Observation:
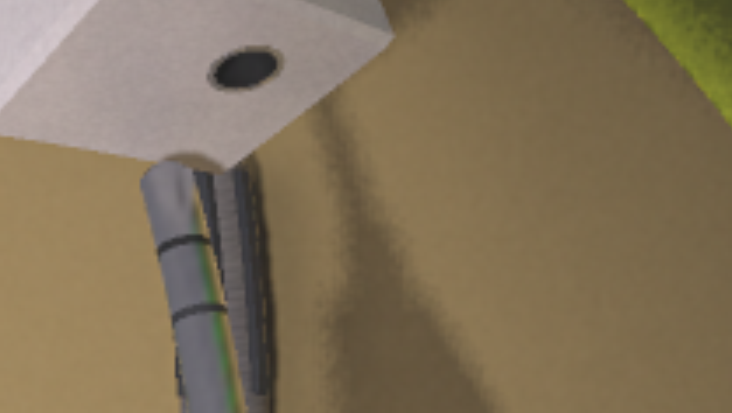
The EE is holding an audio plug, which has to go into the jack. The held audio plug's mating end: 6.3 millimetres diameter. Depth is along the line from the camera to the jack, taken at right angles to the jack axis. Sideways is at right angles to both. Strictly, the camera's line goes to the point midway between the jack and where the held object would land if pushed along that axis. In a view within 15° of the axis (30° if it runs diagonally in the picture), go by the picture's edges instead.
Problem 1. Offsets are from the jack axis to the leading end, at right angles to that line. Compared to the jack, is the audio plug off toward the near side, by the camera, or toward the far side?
Toward the far side, 13 mm.
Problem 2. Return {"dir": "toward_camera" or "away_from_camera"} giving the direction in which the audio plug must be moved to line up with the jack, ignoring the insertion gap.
{"dir": "toward_camera"}
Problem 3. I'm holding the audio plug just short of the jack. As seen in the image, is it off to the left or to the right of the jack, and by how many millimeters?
To the left, 12 mm
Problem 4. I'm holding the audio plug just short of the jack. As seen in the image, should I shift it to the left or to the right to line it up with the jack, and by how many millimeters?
To the right, 12 mm
